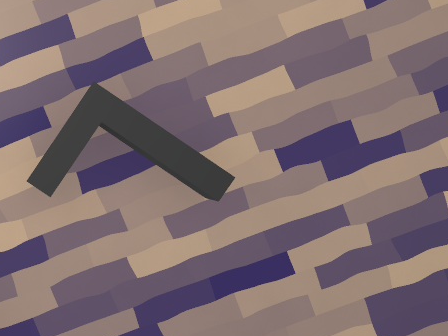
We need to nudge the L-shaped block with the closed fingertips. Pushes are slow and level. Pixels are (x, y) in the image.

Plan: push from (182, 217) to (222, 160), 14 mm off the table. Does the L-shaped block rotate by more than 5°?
Yes.
